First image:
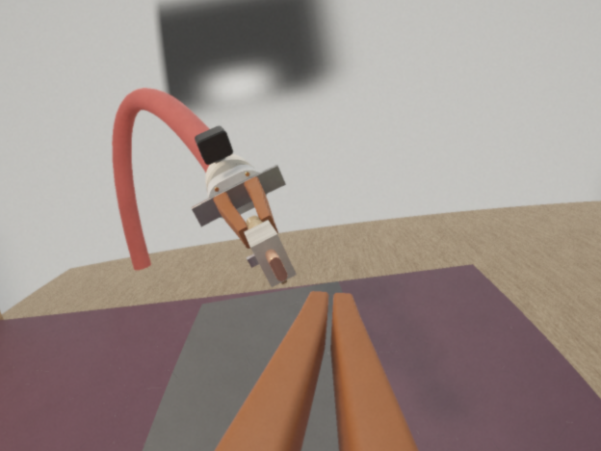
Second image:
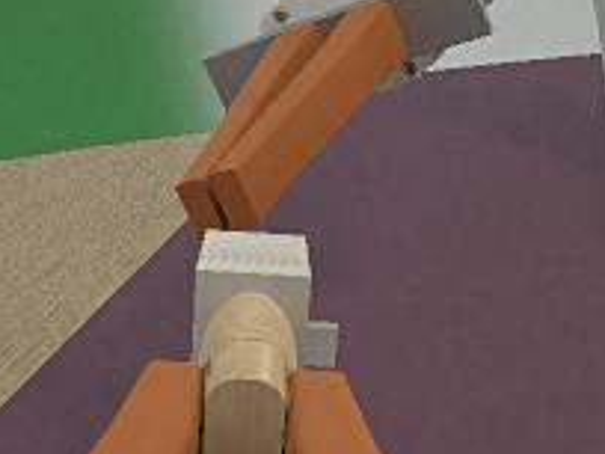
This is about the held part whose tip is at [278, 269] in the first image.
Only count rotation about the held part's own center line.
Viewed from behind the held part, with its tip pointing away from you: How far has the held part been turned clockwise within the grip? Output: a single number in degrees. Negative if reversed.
0.0

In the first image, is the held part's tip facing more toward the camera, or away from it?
toward

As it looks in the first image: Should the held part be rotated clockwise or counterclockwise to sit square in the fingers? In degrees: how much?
0.0°
